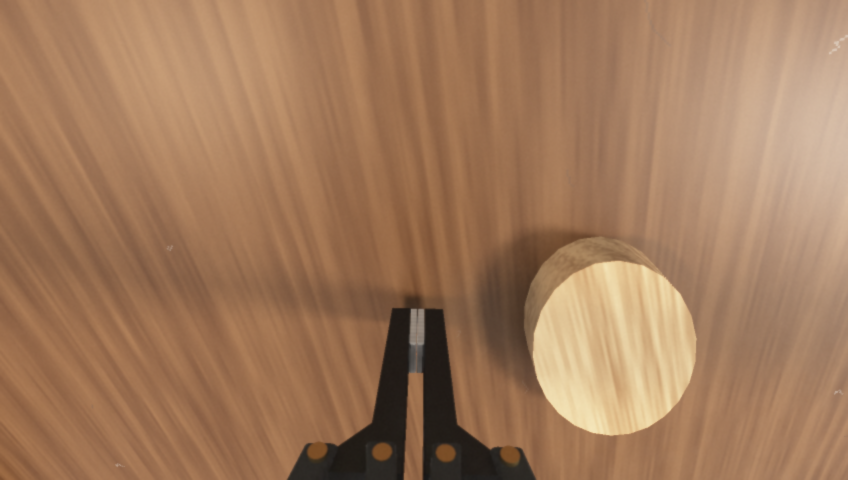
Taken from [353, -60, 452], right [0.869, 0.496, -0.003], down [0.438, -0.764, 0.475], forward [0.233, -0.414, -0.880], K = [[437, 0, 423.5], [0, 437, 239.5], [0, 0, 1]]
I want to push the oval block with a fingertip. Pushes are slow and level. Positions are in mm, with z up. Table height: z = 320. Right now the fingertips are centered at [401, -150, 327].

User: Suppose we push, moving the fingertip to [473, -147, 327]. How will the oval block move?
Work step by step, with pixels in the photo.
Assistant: The push goes from [417, 322] to [578, 389].
In the photo, it goes mostly right.
The center of mass is at [606, 343].
The push's line passes below the center of mass.
Pushing right, below the center of mass, turns it counterclockwise.
Answer: It slides, and turns counterclockwise by about 30° (seen from above).
